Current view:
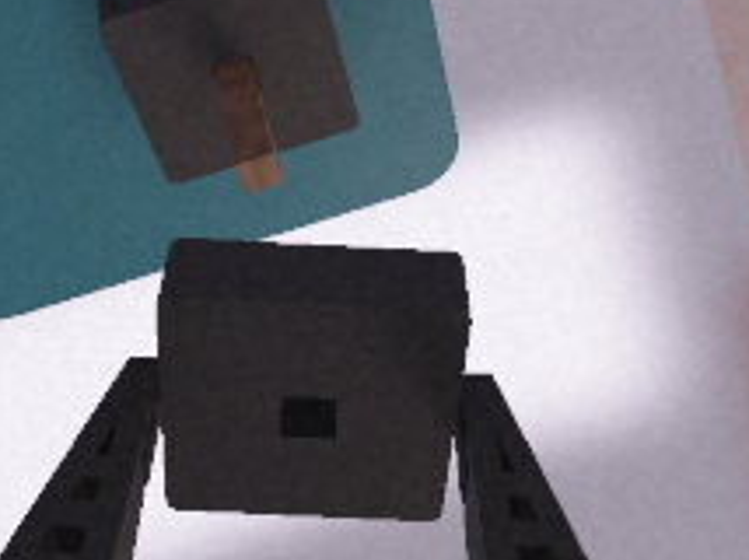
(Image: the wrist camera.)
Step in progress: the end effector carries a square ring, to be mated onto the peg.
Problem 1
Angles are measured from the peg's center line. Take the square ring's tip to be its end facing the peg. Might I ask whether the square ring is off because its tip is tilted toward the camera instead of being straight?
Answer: No
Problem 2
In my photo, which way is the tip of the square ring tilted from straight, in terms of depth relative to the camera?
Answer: Away from the camera
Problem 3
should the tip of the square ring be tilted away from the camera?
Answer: no
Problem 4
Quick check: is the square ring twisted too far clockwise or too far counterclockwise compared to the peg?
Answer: clockwise
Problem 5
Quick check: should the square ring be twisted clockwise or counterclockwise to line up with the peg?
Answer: counterclockwise
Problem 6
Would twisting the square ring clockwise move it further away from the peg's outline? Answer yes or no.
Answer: Yes
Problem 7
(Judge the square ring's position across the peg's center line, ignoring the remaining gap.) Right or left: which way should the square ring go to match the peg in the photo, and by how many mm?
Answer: Left, 1 mm
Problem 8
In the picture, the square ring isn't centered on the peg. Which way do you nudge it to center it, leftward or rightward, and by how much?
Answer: Leftward, 1 mm
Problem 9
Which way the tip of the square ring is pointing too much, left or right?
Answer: It points too much to the right.
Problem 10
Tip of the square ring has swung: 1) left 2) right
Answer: 2
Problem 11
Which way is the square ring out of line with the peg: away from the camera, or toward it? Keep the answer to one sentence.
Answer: It is out of line away from the camera.
